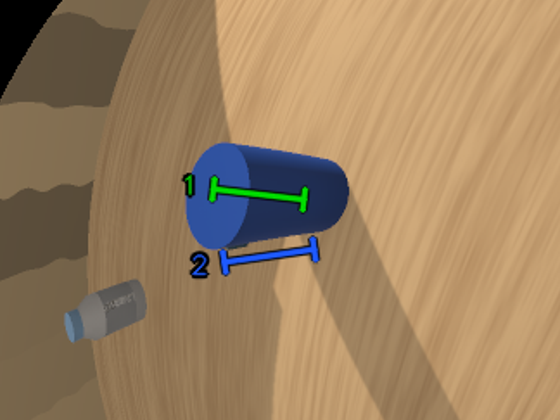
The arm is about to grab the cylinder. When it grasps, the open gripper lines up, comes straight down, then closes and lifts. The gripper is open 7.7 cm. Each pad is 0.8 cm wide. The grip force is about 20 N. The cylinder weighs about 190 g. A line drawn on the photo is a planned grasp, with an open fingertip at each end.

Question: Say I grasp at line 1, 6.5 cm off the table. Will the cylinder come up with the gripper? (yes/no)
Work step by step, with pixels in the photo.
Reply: Open fingertips: [213, 189] and [303, 199]
Way in: clear.
The fingers overlap it by 3.4 cm from their tips.
Width at the pads: 5.2 cm
Once gripped, the pads press on it head-on.
Weight: about 190 g
Center of mass: [273, 194], 0.1 cm horizontally from the middle of where it's gripped
The pads can hold that.
Answer: yes
